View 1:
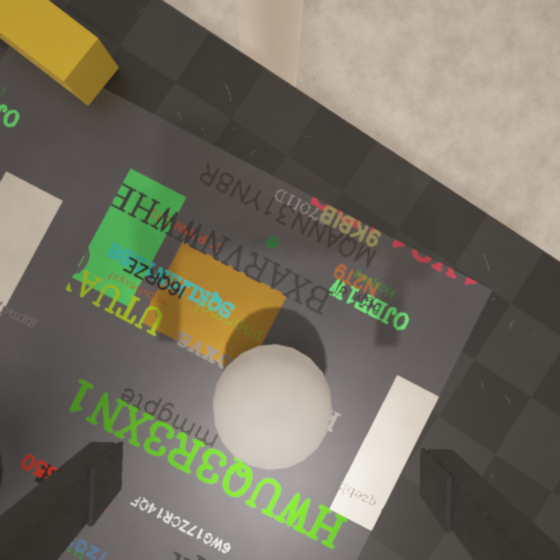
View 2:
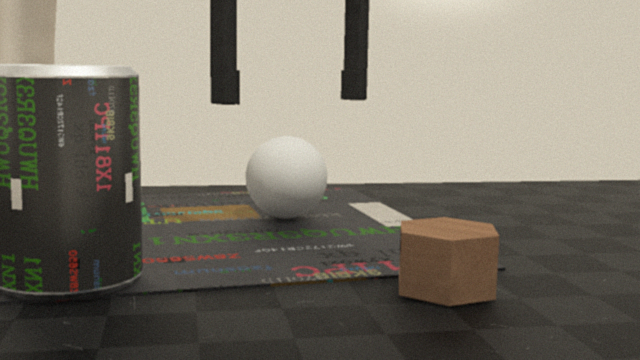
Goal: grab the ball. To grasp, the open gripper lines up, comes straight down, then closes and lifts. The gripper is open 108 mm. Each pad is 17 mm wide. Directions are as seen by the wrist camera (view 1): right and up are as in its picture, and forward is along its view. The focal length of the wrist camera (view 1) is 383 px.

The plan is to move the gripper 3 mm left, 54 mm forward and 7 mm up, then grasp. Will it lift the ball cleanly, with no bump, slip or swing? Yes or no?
Yes

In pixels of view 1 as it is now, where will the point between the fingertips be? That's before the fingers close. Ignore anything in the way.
(268, 400)

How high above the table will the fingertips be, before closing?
31 mm

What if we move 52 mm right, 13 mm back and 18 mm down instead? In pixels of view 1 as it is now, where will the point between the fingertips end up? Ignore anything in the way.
(429, 541)
